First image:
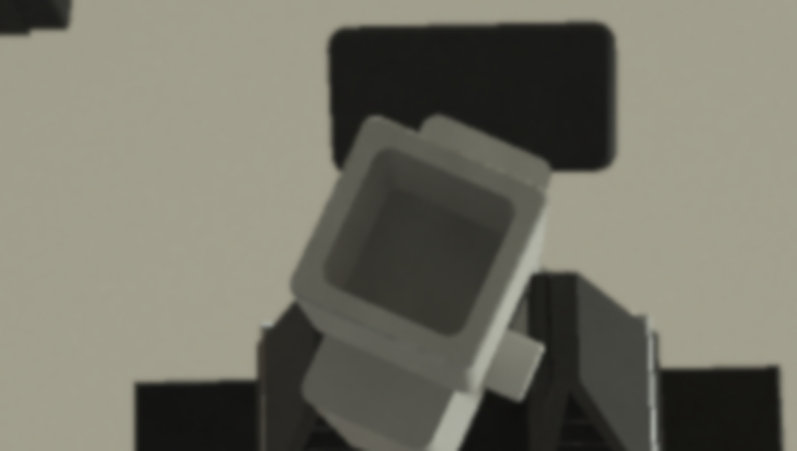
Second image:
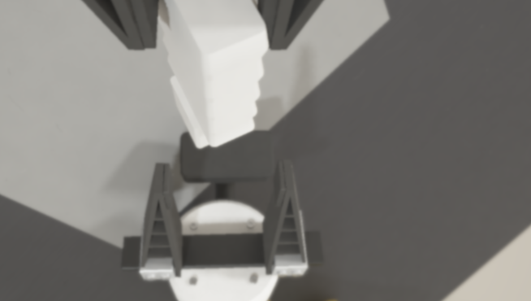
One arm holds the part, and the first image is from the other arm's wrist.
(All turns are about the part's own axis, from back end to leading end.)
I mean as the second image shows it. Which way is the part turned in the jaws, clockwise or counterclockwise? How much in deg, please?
26° counterclockwise
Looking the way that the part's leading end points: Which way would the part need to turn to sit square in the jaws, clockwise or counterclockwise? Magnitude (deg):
26° clockwise
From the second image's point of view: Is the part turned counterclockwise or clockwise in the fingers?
Counterclockwise
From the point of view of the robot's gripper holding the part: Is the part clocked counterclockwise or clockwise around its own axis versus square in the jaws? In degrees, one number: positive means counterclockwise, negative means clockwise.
26
